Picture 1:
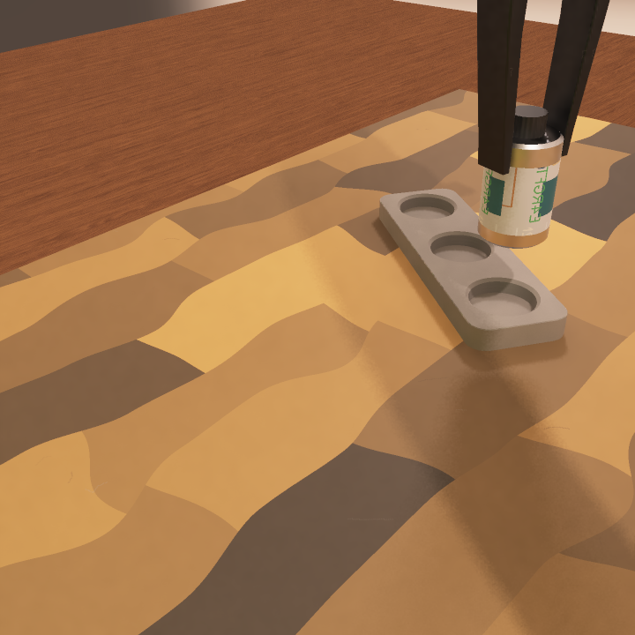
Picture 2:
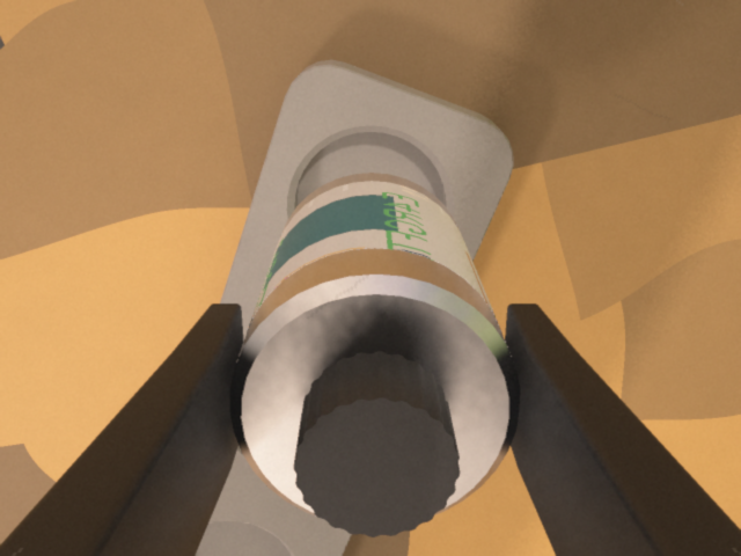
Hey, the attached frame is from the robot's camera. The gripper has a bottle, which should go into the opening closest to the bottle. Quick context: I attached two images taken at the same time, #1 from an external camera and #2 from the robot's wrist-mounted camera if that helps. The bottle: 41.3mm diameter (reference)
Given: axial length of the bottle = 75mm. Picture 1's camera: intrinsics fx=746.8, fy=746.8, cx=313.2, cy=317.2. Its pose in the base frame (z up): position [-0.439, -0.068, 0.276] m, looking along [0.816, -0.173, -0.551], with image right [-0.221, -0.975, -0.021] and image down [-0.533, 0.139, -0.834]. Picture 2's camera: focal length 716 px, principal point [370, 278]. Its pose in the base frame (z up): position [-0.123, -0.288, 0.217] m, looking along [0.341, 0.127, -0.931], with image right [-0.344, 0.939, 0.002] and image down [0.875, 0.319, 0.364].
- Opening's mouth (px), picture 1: [502, 295]
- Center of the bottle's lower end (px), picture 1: [512, 233]
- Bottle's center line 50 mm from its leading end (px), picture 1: [522, 154]
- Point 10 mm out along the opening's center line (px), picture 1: [504, 282]
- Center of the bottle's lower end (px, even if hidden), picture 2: [371, 262]
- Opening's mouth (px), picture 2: [370, 210]
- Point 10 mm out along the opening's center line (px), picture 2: [370, 220]
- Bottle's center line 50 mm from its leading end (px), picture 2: [374, 372]
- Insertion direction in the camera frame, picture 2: [0.00, -0.36, 0.93]
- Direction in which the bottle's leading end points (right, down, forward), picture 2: [-0.01, -0.36, 0.93]
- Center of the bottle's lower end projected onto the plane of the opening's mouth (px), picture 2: [370, 207]
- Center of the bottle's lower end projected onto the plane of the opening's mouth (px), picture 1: [503, 296]
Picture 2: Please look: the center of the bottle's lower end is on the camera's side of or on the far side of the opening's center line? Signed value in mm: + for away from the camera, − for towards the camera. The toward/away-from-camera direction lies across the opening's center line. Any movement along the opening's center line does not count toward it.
-1
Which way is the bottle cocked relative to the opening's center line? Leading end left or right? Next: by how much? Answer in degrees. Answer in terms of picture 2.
0°
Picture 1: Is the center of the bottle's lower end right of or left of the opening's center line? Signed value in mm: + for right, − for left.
0
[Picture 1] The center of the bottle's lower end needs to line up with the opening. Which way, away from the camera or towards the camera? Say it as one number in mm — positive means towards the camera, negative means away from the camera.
0
